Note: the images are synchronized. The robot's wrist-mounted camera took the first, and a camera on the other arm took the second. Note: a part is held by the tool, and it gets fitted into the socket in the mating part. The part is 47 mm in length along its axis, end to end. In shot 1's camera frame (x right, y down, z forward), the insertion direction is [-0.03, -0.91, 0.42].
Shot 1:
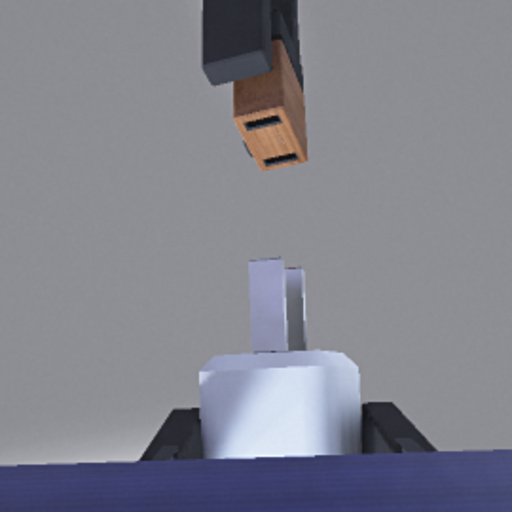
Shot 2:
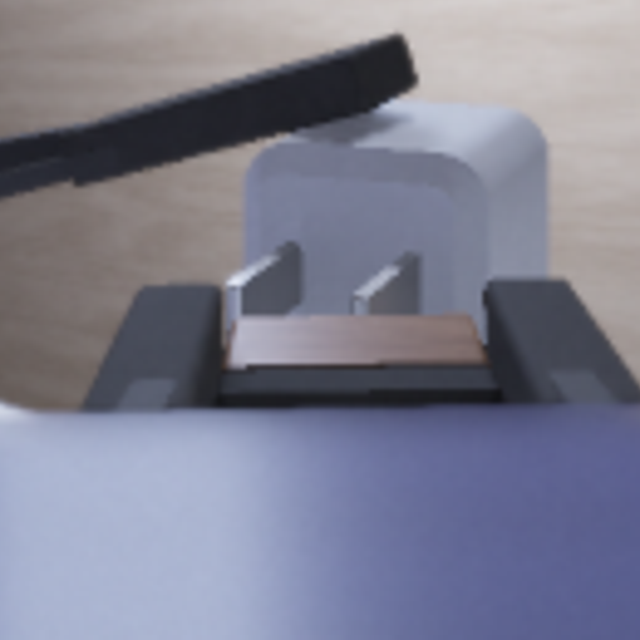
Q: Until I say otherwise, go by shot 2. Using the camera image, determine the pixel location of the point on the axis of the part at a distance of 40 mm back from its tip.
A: (423,222)
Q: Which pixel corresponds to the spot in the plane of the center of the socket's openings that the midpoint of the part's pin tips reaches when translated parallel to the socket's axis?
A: (289,403)
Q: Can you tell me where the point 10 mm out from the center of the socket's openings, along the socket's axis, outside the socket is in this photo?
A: (351,357)
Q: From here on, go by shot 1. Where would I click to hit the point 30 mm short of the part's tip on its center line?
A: (283,424)
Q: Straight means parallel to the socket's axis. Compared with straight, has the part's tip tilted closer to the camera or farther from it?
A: Closer to the camera.
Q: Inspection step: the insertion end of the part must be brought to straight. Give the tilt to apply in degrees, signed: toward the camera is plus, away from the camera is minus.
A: -21°
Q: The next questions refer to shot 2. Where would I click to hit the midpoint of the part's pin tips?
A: (294,324)
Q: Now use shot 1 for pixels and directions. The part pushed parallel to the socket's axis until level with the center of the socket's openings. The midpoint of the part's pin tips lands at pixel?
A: (271,125)
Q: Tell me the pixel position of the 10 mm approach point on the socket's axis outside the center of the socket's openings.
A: (273,181)
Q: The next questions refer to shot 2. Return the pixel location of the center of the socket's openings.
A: (353,383)
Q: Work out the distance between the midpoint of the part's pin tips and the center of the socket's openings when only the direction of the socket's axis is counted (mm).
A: 32.4 mm
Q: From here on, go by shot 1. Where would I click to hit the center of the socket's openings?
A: (272,142)
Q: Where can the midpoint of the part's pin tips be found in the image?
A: (277,263)
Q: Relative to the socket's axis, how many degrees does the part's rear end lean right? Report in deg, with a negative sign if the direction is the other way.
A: 0
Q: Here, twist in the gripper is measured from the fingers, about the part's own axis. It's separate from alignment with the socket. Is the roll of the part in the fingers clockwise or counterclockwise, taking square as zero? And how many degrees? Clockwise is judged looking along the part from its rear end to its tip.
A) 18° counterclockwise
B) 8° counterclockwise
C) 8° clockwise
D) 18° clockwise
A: A
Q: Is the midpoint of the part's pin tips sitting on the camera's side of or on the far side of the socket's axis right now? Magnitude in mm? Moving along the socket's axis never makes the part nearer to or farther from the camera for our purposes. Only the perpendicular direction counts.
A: camera's side, 5.2 mm
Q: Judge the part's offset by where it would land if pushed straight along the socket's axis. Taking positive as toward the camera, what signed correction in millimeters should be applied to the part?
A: -5.2 mm
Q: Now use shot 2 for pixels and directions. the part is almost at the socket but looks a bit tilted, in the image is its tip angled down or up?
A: its tip is angled down.
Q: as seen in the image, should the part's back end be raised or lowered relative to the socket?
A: it should be lowered.
